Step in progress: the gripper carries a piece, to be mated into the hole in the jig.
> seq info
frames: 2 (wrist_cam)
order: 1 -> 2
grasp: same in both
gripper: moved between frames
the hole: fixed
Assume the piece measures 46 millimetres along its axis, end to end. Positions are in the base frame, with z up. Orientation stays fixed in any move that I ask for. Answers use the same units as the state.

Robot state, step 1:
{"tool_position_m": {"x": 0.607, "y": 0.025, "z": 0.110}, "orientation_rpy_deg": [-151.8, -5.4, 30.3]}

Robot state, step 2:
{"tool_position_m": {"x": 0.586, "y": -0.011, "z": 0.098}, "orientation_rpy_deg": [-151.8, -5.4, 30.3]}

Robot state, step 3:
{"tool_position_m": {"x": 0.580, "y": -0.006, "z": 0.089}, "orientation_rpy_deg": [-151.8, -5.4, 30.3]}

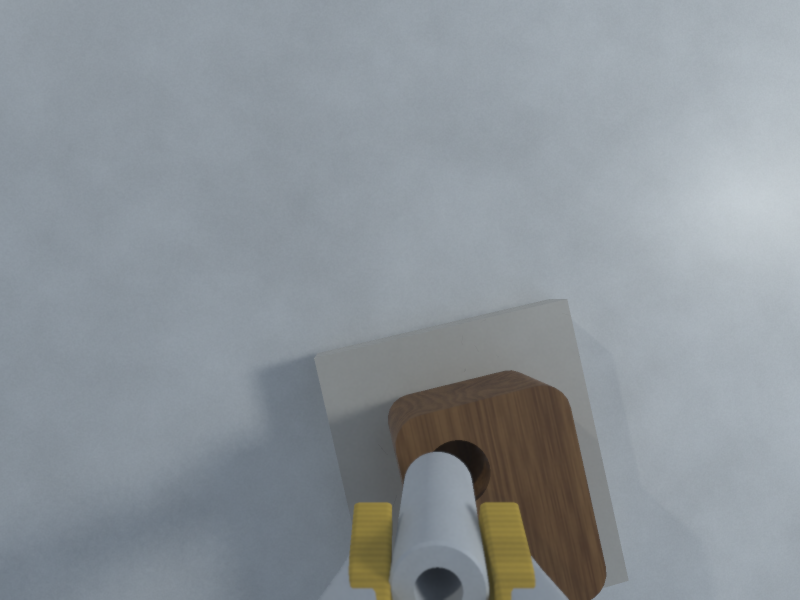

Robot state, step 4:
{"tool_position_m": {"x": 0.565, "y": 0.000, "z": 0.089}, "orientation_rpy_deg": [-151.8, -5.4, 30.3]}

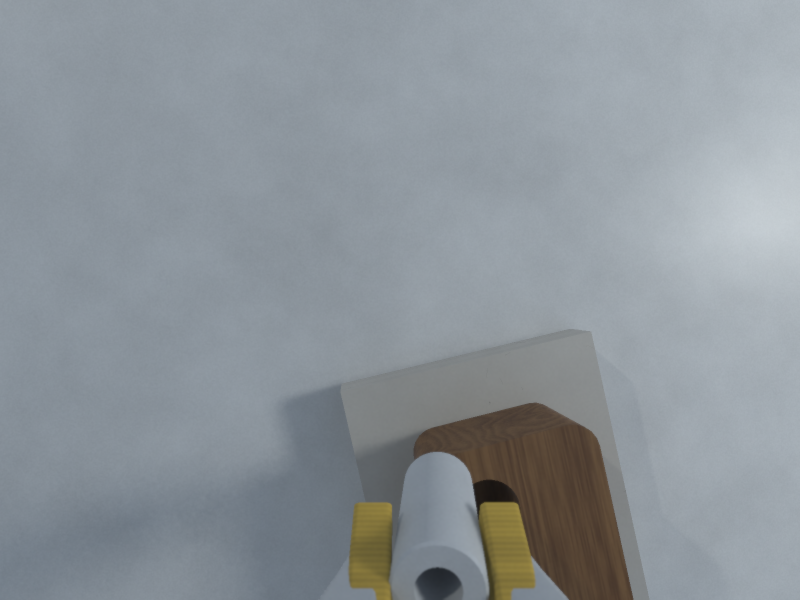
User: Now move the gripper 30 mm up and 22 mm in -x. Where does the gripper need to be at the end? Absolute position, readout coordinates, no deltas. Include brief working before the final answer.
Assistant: Now at {"x": 0.565, "y": 0.000, "z": 0.089}
Move by {"x": -0.022, "y": 0.000, "z": 0.030}
x: 0.565 - 0.022 = 0.543
y: 0.000 + 0.000 = 0.000
z: 0.089 + 0.030 = 0.119
Answer: {"x": 0.543, "y": 0.000, "z": 0.119}
